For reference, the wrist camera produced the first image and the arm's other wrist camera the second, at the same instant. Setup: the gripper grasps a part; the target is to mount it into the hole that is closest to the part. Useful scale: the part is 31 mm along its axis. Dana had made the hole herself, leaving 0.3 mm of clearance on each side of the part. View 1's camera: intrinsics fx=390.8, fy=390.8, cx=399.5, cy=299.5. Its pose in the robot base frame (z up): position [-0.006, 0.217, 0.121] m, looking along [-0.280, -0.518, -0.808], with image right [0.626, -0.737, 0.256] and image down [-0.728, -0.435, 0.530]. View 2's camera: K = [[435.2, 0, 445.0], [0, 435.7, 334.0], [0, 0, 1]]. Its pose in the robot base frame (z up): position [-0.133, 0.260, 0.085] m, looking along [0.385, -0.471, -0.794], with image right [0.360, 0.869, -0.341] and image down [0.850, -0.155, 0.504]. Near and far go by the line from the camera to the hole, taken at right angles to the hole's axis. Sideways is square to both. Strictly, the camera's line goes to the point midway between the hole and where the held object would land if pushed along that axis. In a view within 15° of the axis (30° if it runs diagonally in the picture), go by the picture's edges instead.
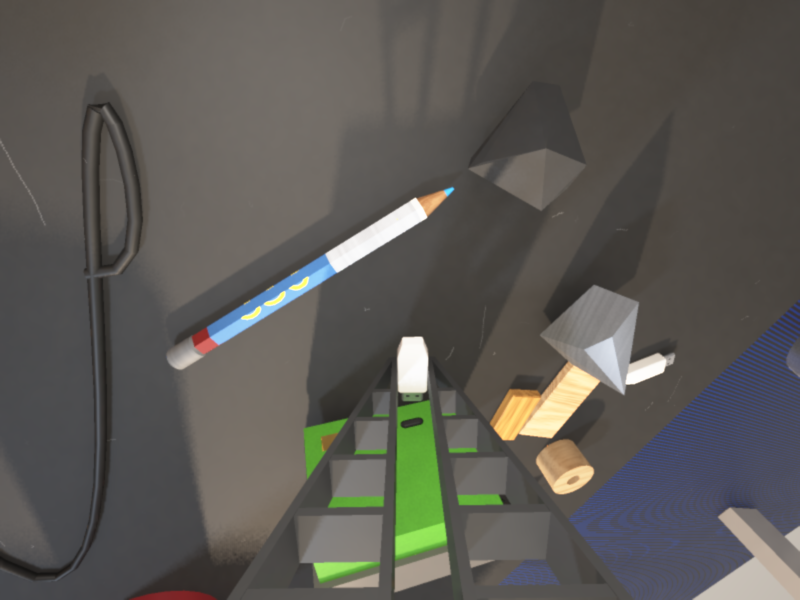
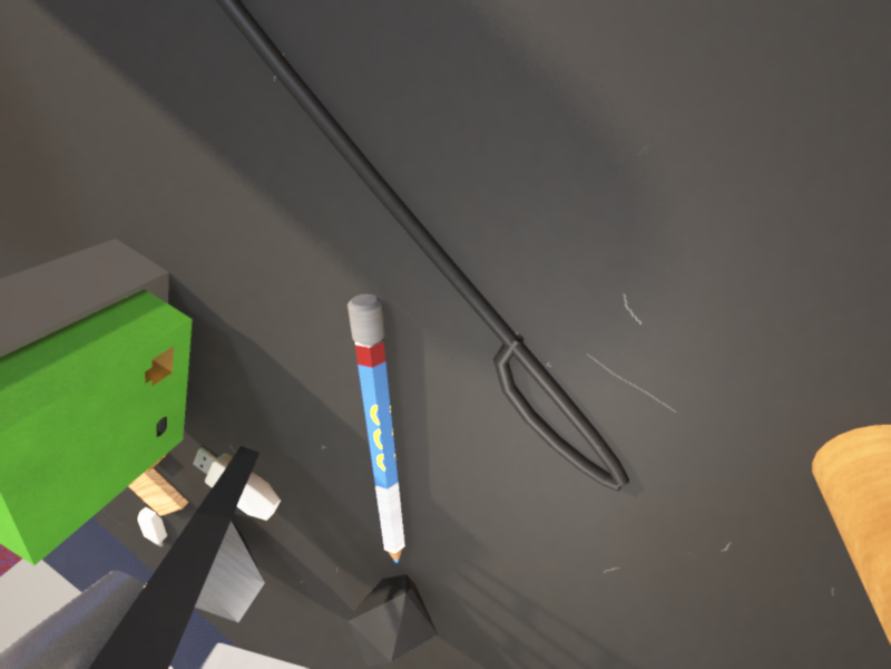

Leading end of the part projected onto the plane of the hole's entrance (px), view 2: (158, 428)
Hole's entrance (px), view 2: (161, 426)
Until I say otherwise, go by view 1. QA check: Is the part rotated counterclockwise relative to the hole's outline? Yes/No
No
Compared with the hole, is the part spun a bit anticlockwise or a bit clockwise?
clockwise
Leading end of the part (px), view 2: (198, 454)
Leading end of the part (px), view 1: (412, 398)
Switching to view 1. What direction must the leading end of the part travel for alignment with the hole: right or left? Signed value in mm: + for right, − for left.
-0.2
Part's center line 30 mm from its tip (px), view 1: (412, 342)
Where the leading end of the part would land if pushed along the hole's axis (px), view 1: (412, 424)
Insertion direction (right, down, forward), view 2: [-0.85, -0.53, 0.03]
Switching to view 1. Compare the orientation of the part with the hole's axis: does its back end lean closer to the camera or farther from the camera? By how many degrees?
Closer, 3°
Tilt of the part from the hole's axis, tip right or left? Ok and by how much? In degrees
Left, 1°
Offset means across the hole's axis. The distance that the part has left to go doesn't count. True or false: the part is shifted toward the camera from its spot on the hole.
True
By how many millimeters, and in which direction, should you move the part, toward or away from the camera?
1.1 mm away from the camera
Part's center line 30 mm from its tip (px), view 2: (271, 508)
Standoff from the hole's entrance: 15.5 mm
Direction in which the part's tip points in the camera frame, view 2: [-0.83, -0.56, 0.08]
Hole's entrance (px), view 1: (411, 422)
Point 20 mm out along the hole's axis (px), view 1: (411, 388)
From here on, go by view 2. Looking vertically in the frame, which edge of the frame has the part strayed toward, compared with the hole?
The bottom edge
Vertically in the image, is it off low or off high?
Low
